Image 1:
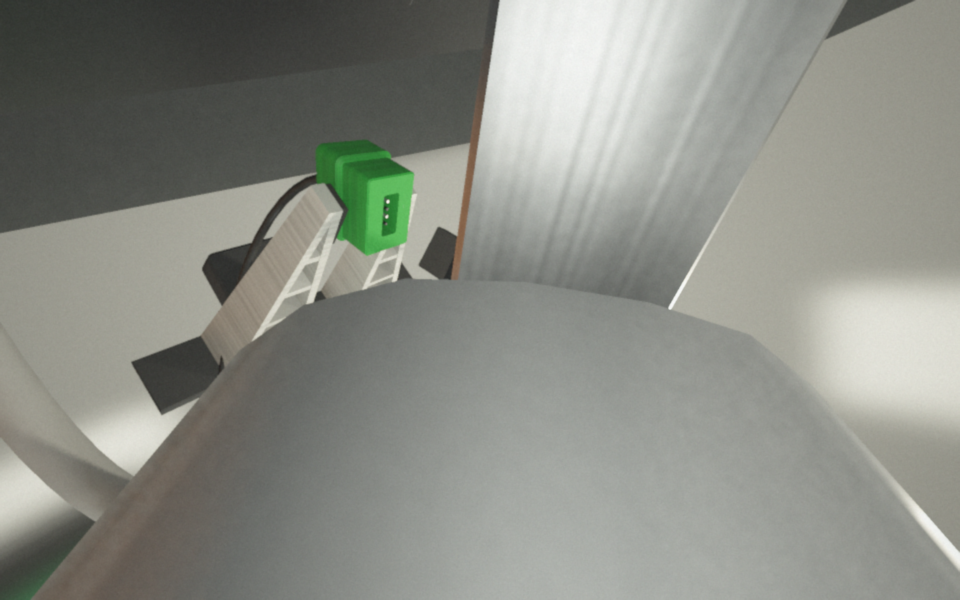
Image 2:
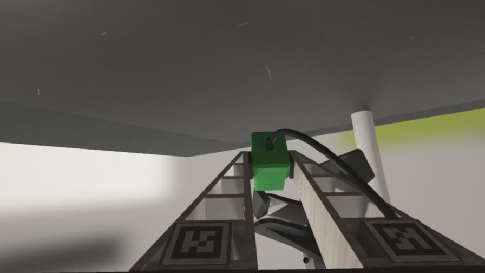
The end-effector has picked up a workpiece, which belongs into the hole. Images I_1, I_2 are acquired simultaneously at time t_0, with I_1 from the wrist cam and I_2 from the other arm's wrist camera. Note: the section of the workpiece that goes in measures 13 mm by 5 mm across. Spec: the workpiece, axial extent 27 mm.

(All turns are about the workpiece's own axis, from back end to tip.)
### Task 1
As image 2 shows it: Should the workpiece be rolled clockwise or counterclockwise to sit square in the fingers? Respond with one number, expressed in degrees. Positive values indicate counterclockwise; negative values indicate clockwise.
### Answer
-30
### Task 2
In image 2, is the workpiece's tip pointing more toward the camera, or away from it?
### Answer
toward
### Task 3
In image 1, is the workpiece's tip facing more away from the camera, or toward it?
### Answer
away
